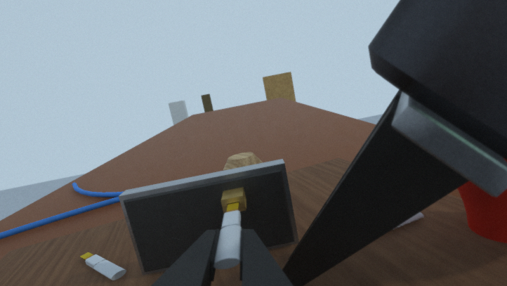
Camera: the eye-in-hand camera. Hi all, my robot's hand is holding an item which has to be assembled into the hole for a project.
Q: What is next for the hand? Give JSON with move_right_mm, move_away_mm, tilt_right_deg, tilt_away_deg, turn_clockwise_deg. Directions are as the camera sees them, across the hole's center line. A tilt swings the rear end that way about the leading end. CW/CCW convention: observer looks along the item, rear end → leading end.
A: {"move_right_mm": 0.0, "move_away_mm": 0.0, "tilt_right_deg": 0, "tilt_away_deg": 0, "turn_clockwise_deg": 0}
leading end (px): (233, 205)
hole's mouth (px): (233, 205)
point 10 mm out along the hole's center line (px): (232, 212)
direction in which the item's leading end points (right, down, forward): [-0.05, -0.19, 0.98]
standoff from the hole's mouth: 0 mm
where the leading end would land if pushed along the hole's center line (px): (233, 205)
